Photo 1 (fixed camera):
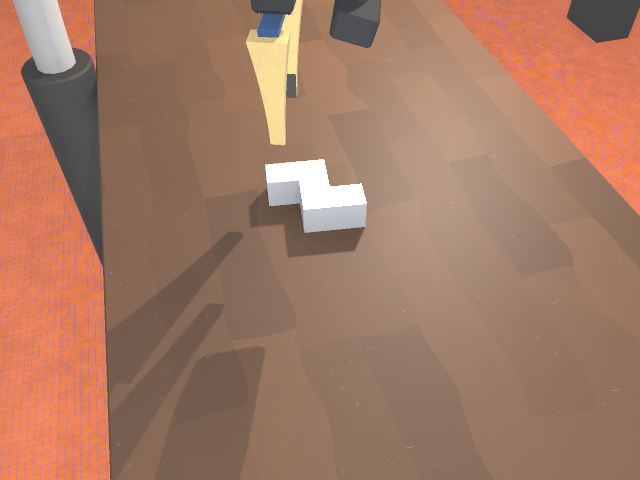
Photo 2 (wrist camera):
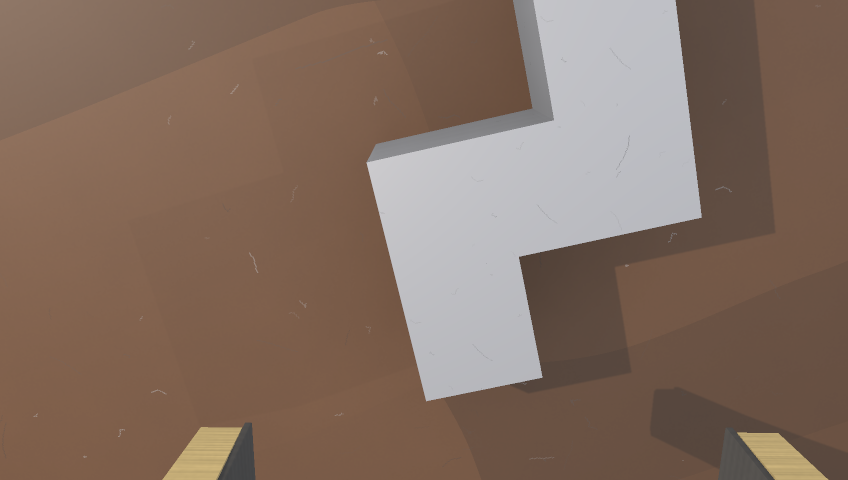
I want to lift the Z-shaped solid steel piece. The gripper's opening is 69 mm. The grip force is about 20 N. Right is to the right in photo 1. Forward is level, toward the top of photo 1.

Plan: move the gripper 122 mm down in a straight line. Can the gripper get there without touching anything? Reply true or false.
false
